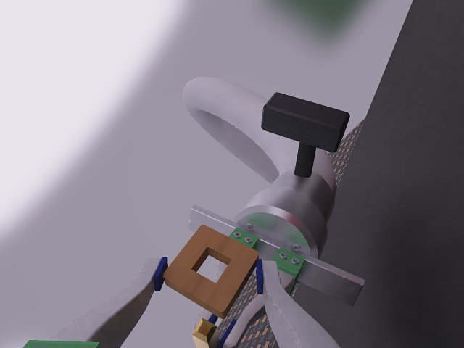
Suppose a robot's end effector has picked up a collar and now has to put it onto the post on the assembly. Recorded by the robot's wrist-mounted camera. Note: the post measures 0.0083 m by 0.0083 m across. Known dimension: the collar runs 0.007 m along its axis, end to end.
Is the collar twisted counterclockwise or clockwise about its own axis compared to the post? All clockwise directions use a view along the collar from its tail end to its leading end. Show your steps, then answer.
Across its leading end, its midline runs from (184, 256) to (242, 289)
Matched to the post, that would run from (184, 258) to (243, 287)
So it's rolled about 3° clockwise
=> clockwise
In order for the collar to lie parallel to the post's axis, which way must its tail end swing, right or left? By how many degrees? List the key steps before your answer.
Leading end at (212, 272)
10 mm back along its center line: (210, 260)
If it were straight, that would be at (211, 260)
The difference has a component of 0.1 px left
At about 2.63 px/mm, that's 0.1 / 2.63 = 0.0 mm
Its tail end leans asin(0.0 / 10) = 0° that way
=> 0°
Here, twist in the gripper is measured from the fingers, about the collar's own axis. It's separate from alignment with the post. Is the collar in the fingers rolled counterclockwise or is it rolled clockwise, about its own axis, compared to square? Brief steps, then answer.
Across its leading end, its midline runs from (184, 256) to (242, 289)
Square in the fingers, that would run from (178, 271) to (247, 273)
So it's rolled about 29° clockwise
=> clockwise
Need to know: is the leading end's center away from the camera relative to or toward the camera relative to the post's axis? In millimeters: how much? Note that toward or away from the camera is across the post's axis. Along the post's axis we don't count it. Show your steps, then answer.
Leading end at (212, 272), post at (204, 329)
Gap along the axis ≈ 26.6 mm
Pushed straight on, it lands at (216, 297)
Its miss has a component of 27.7 px away from the camera
Scale that way ≈ 2.24 px/mm
Offset = 27.7 / 2.24 = 12.4 mm
=> away, 12.4 mm
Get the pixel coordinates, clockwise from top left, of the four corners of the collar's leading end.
(203, 232), (259, 261), (223, 320), (164, 284)
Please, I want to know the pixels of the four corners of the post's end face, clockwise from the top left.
(202, 321), (211, 326), (206, 336), (197, 331)
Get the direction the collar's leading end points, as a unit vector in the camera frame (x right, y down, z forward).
[0.04, 0.68, 0.73]
